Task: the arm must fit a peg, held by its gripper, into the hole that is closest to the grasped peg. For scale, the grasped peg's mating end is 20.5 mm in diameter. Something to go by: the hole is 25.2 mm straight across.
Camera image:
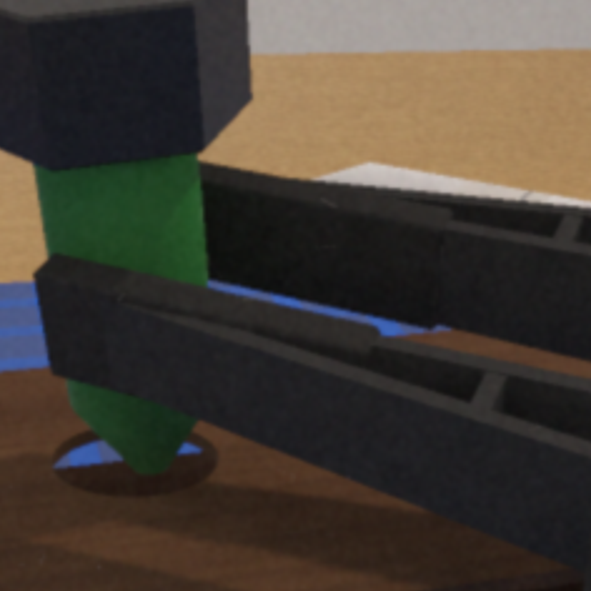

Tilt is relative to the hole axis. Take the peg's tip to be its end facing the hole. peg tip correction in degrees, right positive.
-5
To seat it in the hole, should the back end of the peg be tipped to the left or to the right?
right
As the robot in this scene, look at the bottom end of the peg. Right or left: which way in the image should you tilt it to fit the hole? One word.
left
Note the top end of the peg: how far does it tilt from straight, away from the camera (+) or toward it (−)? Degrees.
-7°
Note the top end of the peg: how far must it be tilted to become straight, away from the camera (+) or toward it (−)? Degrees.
7°
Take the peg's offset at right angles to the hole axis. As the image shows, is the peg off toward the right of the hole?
Yes
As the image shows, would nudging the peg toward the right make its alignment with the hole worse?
Yes
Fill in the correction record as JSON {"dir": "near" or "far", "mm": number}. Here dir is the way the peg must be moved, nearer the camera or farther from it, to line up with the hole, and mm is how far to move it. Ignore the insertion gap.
{"dir": "far", "mm": 7.7}
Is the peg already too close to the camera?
Yes
